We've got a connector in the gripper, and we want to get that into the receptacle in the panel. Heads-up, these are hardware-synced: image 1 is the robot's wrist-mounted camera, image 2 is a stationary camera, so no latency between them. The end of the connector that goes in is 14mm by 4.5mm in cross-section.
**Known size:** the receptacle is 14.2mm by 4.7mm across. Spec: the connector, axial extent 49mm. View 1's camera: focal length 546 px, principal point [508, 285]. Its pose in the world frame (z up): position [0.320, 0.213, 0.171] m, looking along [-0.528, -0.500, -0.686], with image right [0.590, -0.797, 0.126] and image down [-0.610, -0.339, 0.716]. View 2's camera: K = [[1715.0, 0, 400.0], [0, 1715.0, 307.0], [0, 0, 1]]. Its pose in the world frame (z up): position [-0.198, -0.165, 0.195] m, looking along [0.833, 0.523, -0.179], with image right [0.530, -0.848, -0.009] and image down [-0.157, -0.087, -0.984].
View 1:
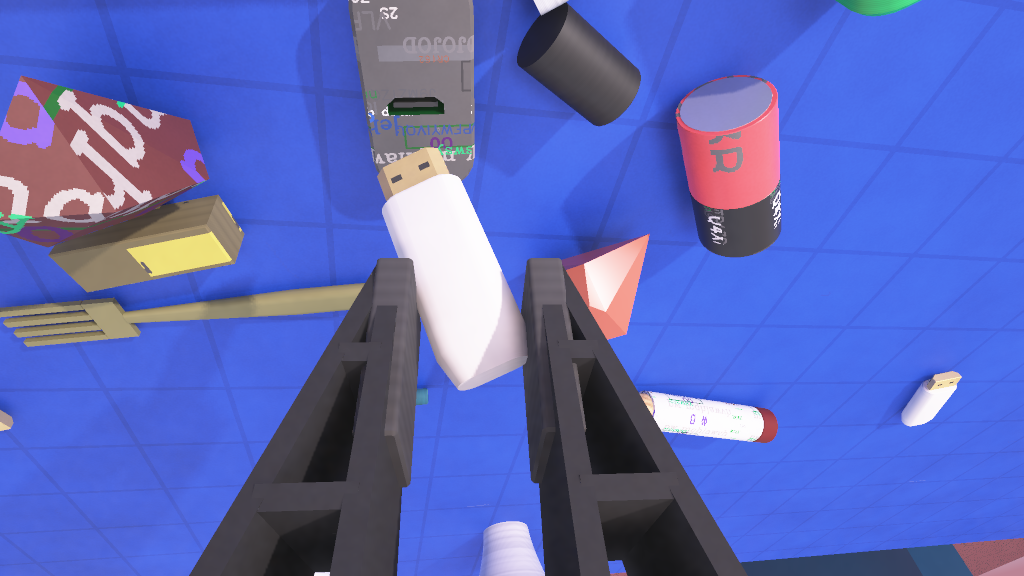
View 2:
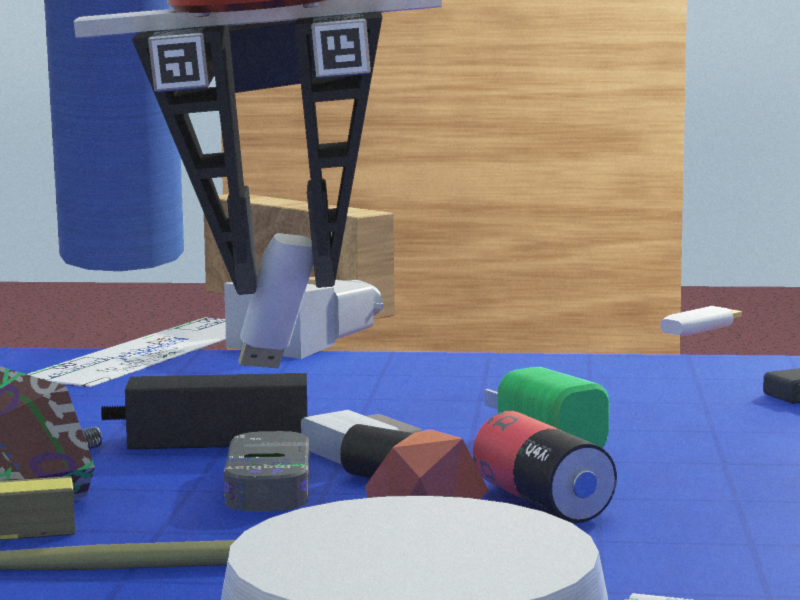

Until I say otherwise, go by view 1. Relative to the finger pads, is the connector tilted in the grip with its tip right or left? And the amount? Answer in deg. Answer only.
Left, 20°
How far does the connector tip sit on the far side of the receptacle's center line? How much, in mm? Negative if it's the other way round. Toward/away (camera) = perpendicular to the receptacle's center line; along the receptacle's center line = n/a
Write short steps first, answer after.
View 1: tip at [407, 162], receptacle at [415, 106]
View 2: tip at [257, 363], receptacle at [264, 455]
Let g be the gap along the axis, d the offset away from view 1's camera, and s the offset to the right in view 1
s ≈ -2.0 mm
In view 1 it looks 11.3 mm out along the axis: 0.47 g + 0.88 d + 0.01 s = 11.3
In view 2 it looks 31.3 mm out along the axis: 0.97 g - 0.26 d - 0.03 s = 31.3
Solving: g = 31.2 mm, d = -3.8 mm
So: -3.8
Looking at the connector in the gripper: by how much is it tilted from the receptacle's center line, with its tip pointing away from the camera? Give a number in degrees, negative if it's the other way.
-17
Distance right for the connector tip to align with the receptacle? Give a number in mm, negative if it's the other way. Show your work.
Tip at [407, 162], receptacle at [415, 106]
Gap along the axis ≈ 31.3 mm
Pushed straight in, it lands at [407, 91]
Its miss has a component of 7.9 px left
Scale that way ≈ 4.04 px/mm
Offset = 7.9 / 4.04 = 2.0 mm
So: 2.0
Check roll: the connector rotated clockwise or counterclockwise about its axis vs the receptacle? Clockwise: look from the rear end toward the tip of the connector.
Counterclockwise
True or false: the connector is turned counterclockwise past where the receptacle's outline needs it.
True
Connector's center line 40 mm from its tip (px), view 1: [475, 329]
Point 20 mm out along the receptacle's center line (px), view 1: [416, 149]
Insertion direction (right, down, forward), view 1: [-0.13, -0.72, 0.69]
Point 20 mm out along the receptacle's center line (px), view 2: [263, 398]
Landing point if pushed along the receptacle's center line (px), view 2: [260, 452]
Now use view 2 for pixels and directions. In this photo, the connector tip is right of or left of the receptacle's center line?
Left
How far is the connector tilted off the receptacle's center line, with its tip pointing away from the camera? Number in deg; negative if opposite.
19
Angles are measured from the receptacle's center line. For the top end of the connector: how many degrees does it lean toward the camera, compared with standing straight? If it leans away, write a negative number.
+19°
